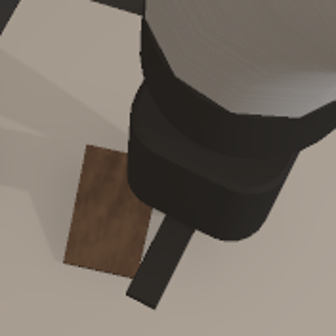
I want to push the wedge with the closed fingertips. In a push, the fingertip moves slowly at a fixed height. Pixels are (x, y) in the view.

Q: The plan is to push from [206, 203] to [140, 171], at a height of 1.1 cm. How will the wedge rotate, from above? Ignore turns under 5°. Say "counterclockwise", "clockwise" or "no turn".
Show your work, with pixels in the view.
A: In the view, it goes mostly left.
The center of mass is at [115, 201].
The push's line passes above the center of mass.
Pushing left, above the center of mass, turns it counterclockwise.
Answer: counterclockwise
